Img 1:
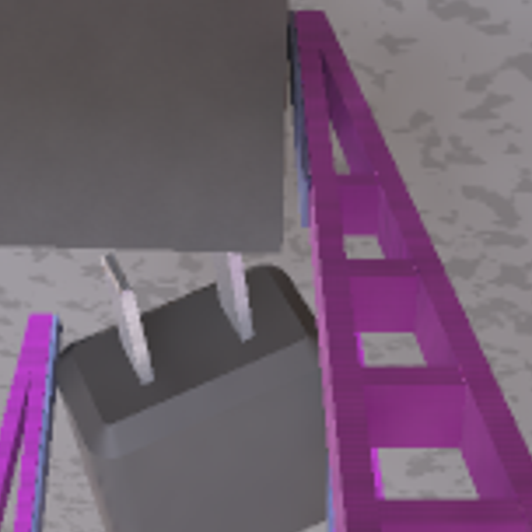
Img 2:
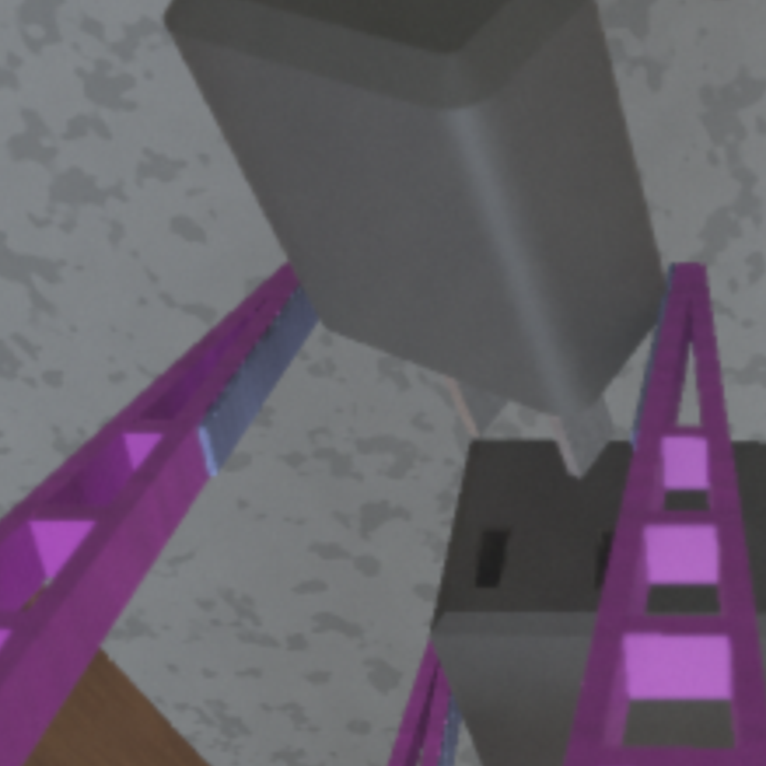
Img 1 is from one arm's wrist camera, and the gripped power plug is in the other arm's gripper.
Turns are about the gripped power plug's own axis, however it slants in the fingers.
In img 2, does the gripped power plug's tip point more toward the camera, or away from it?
Away
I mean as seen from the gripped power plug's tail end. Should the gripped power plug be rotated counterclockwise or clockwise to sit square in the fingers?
Counterclockwise
